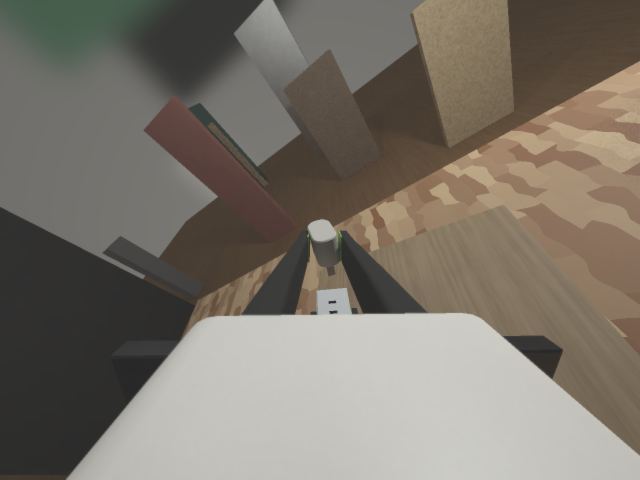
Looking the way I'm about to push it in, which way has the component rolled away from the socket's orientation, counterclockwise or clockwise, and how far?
Counterclockwise, 12.8°.
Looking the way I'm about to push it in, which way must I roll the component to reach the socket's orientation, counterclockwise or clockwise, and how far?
Clockwise, 12.8°.
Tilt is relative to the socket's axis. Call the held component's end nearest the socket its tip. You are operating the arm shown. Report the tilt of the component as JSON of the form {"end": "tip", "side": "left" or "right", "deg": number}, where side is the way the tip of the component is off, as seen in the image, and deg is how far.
{"end": "tip", "side": "right", "deg": 5.2}
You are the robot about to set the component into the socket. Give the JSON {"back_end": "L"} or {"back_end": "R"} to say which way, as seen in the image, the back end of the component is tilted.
{"back_end": "L"}
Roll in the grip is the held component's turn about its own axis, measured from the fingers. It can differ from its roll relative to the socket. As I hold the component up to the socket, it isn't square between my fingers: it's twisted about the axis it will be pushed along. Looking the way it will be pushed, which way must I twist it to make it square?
Clockwise
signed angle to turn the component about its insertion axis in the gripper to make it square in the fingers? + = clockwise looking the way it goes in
+14.2°
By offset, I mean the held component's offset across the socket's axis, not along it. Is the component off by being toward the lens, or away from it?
Toward the lens, 4.9 mm.
